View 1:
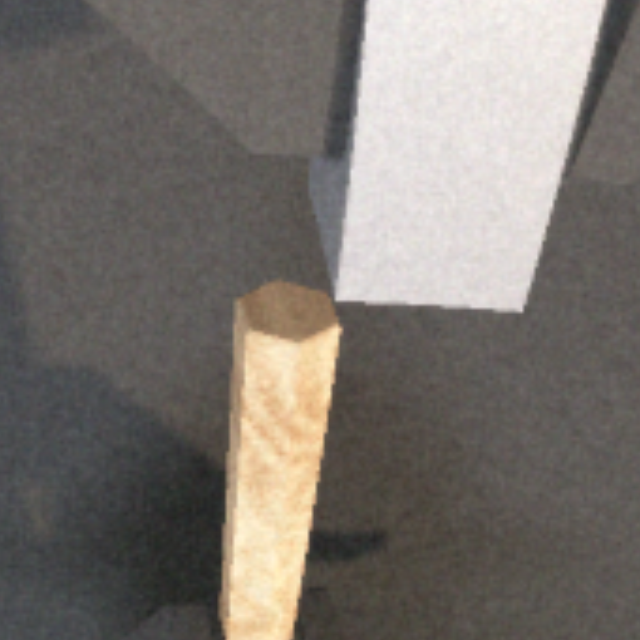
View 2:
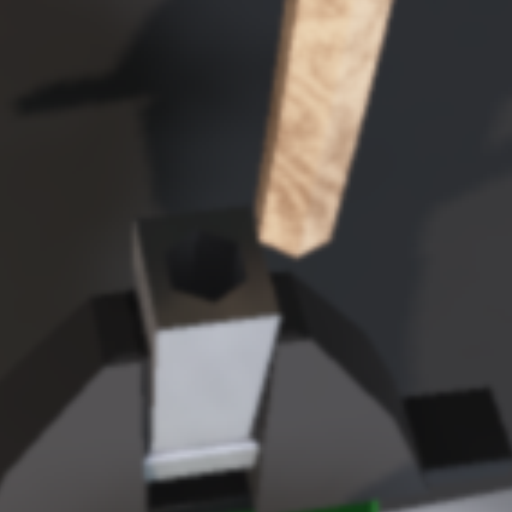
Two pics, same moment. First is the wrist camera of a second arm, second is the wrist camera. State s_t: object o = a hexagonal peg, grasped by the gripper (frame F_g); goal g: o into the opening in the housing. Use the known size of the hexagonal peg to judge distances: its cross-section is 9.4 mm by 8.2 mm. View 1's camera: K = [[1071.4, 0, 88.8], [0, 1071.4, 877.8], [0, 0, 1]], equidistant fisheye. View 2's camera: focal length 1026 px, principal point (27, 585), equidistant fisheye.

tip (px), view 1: (287, 310)
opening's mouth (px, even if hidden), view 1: (411, 244)
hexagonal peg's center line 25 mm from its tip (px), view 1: (270, 491)
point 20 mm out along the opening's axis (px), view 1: (380, 408)
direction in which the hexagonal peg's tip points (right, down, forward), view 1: [-0.07, -0.33, -0.94]
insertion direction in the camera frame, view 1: [-0.07, -0.35, -0.94]
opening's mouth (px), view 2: (205, 265)
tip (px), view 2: (291, 224)
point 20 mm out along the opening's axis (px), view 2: (216, 165)
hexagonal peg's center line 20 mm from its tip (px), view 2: (315, 111)
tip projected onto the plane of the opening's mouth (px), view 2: (283, 259)
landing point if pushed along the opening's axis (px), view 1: (293, 242)

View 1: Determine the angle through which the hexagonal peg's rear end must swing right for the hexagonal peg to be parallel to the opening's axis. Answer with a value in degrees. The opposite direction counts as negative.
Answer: 0

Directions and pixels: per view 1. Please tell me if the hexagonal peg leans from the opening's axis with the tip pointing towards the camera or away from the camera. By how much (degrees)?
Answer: 1 degree towards

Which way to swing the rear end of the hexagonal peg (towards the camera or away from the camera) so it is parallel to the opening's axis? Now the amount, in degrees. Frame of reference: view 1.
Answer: 1 degree towards

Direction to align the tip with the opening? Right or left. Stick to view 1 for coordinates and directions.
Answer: right

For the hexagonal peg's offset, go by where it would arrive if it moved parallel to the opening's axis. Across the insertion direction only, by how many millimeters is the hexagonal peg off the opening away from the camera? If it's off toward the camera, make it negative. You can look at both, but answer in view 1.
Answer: -2.5 mm
